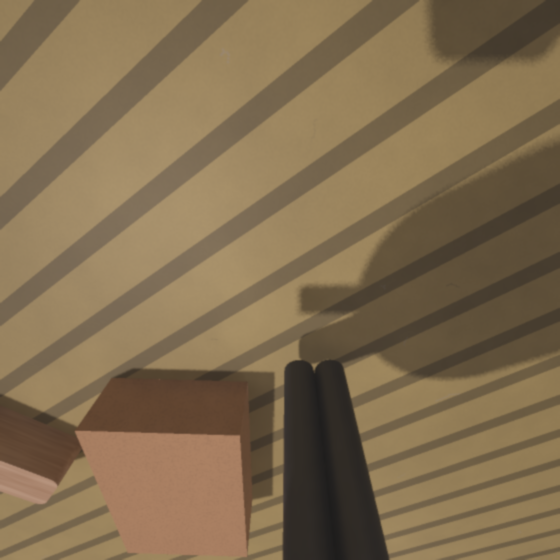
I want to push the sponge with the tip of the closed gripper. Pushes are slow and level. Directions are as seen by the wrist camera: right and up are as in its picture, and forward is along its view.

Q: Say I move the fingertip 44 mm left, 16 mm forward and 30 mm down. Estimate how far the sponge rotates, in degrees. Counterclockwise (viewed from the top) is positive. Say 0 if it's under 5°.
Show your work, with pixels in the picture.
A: The push goes from (313, 374) to (212, 429).
In the picture, it goes mostly left.
The center of mass is at (183, 473).
The push's line passes above the center of mass.
Pushing left, above the center of mass, turns it counterclockwise.
Answer: 21

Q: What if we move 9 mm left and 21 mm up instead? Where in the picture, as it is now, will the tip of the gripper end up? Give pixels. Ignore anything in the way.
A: (291, 322)
